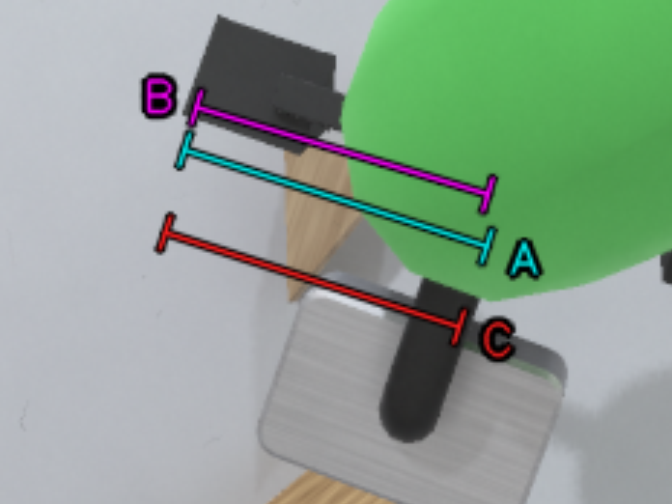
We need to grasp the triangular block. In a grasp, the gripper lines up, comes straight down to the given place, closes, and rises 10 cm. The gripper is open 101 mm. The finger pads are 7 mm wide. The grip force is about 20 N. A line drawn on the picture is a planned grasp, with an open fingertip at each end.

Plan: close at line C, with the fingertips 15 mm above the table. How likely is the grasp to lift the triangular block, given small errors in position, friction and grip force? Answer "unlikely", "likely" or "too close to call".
likely
